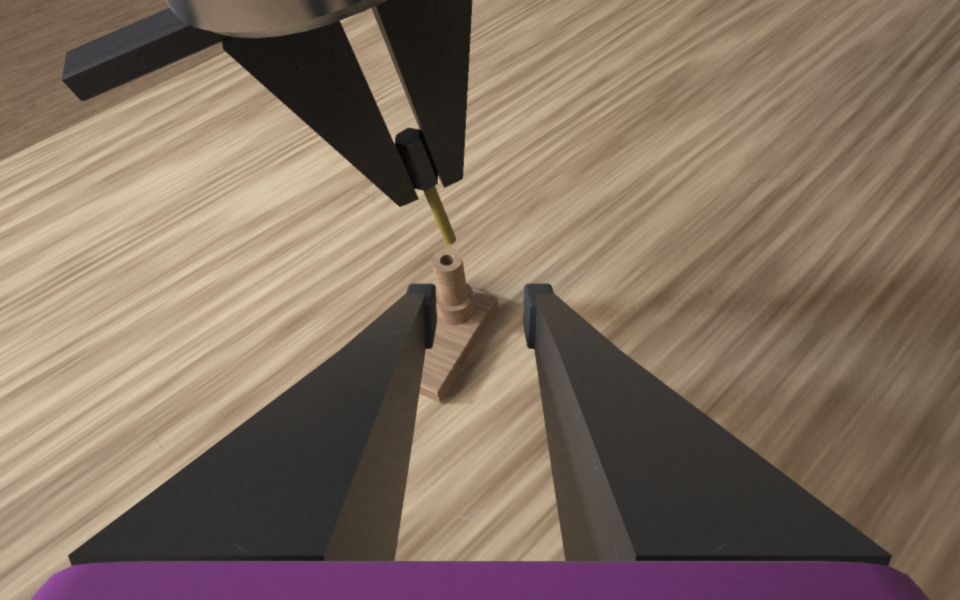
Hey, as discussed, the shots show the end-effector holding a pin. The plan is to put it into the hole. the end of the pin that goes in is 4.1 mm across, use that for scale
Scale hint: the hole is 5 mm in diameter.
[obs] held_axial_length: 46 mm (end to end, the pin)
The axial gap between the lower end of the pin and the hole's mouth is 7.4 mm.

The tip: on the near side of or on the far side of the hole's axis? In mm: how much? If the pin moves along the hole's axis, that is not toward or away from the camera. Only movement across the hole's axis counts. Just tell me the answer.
2.3 mm to the far side
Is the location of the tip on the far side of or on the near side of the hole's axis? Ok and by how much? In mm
2.3 mm to the far side
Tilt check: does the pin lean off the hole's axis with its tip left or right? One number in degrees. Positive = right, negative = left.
9
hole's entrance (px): (447, 259)
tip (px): (450, 239)
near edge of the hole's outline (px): (448, 265)
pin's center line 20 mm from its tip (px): (433, 199)
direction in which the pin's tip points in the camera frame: [0.22, 0.55, 0.80]
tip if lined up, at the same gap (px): (444, 245)
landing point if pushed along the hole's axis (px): (453, 253)
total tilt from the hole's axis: 9°
